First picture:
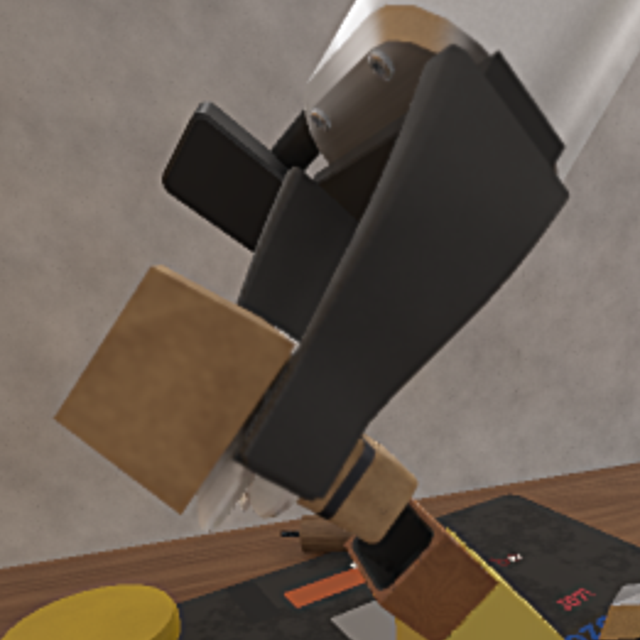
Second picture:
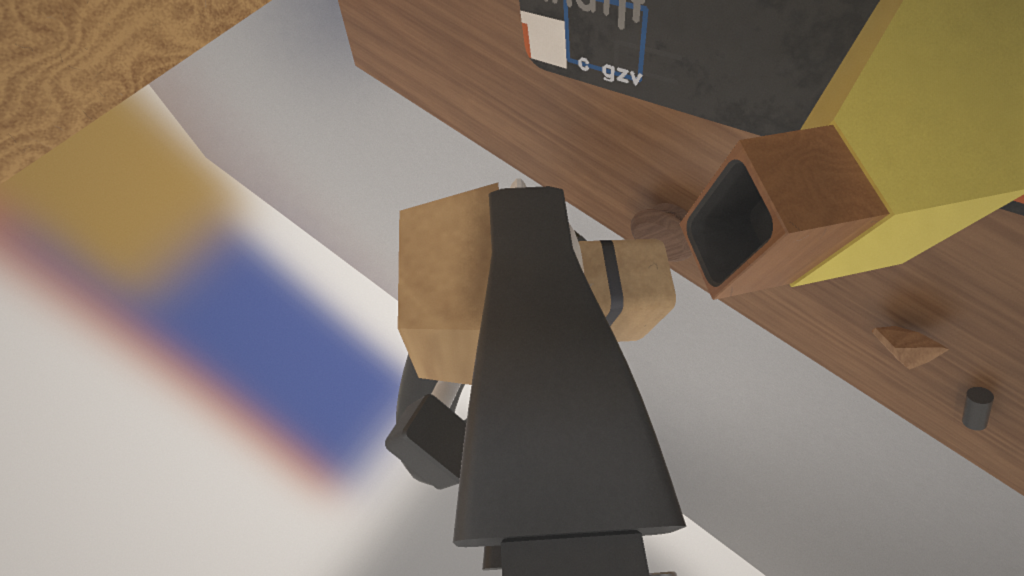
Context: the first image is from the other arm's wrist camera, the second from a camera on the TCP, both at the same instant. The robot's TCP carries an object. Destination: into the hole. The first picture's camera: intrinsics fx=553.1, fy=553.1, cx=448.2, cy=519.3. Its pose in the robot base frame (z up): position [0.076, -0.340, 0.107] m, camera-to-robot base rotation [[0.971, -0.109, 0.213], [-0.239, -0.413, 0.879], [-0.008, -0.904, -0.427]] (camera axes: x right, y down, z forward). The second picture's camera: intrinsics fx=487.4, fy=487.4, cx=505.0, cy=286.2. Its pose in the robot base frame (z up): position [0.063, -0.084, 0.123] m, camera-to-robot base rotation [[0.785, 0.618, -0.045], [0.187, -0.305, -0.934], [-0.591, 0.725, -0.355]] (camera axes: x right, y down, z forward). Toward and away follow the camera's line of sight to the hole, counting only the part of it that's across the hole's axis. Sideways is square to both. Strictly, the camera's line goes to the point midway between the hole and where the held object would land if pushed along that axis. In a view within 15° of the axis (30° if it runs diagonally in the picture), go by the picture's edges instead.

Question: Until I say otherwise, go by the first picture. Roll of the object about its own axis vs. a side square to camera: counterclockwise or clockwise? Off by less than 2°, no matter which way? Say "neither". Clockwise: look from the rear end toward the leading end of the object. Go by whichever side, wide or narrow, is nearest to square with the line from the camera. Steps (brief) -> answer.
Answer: Across its leading end, its midline runs from (359, 522) to (401, 464)
Square to the camera, that would run from (360, 524) to (399, 463)
So it's rolled about 8° clockwise
Answer: Clockwise
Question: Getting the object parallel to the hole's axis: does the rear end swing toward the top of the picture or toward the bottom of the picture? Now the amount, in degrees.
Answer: 9° up
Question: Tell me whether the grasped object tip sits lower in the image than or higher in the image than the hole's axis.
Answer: Higher
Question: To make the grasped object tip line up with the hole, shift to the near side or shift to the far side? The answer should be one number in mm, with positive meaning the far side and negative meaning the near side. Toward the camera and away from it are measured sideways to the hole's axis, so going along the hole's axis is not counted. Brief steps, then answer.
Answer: The first picture: leading end at (379, 493), hole at (389, 539)
The second picture: leading end at (650, 292), hole at (723, 227)
Let g be the gap along the axis, d the offset away from the first picture's camera, and s the offset downward in the first picture
s ≈ -8.0 mm
In the first picture it looks 9.7 mm out along the axis: 0.86 g + 0.51 d + 0.01 s = 9.7
In the second picture it looks 21.3 mm out along the axis: 0.84 g - 0.47 d + 0.27 s = 21.3
Solving: g = 19.9 mm, d = -14.4 mm
Answer: 14.4
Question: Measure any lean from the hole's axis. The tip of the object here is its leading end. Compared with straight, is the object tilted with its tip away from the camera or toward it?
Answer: It's tilted with its tip toward the camera.
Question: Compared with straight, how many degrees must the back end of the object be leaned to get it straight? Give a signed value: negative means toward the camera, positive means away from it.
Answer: -2°
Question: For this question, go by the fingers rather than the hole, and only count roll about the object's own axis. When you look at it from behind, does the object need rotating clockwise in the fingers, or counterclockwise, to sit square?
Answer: counterclockwise
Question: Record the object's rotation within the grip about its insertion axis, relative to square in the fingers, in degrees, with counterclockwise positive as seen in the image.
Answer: -9°
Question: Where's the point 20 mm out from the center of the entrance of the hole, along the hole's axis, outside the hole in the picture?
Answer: (343, 500)
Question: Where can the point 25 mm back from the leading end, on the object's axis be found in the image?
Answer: (298, 443)
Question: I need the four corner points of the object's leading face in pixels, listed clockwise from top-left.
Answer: (383, 448), (421, 483), (375, 547), (345, 501)
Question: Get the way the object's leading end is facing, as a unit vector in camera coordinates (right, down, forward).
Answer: [0.71, 0.46, 0.54]
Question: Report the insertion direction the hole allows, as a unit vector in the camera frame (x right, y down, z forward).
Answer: [0.60, 0.57, 0.56]
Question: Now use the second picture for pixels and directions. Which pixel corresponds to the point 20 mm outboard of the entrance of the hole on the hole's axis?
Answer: (654, 241)
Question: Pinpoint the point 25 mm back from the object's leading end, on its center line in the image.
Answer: (563, 296)
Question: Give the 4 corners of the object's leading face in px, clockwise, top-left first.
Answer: (662, 236), (678, 303), (639, 341), (628, 284)
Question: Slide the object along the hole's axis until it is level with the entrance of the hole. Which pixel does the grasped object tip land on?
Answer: (715, 279)
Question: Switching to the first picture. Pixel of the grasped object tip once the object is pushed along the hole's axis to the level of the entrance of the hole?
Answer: (427, 536)
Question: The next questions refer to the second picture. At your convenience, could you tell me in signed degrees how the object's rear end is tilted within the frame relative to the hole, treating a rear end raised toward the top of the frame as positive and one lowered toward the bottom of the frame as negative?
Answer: +9°
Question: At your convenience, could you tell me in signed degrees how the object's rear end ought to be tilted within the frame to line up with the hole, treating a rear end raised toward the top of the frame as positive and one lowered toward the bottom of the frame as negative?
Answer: -9°
